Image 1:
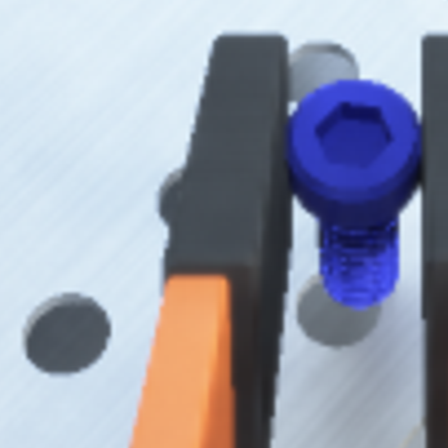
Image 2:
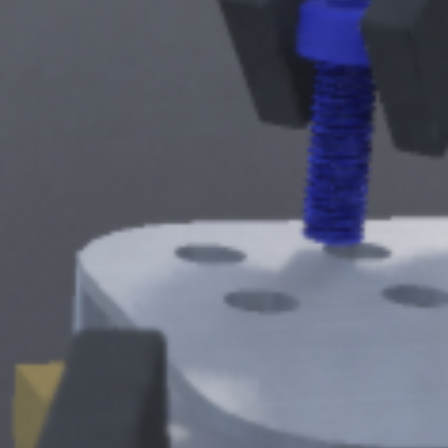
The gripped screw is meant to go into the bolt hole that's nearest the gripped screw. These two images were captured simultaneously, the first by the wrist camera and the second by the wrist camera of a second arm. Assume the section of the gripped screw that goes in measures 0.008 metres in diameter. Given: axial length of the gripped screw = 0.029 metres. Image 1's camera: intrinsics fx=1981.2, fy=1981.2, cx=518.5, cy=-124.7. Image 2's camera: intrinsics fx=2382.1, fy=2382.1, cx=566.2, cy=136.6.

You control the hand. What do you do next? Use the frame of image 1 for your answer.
Move the gripped screw 2 mm left and 3 mm towards the camera. Then guide it straight in.
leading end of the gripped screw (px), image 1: (359, 273)
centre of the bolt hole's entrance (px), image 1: (338, 306)
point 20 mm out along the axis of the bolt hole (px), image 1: (331, 218)
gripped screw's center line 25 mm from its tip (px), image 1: (354, 156)
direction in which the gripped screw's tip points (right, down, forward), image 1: [-0.05, 0.59, 0.81]
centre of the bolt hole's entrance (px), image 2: (357, 250)
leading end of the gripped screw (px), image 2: (332, 237)
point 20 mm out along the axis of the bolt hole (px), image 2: (371, 93)
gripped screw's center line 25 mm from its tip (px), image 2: (349, 38)
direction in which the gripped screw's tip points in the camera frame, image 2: [-0.10, 0.97, 0.21]
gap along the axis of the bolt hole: 2 mm
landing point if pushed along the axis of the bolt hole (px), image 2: (331, 251)
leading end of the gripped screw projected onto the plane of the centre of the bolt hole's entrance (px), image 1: (360, 280)
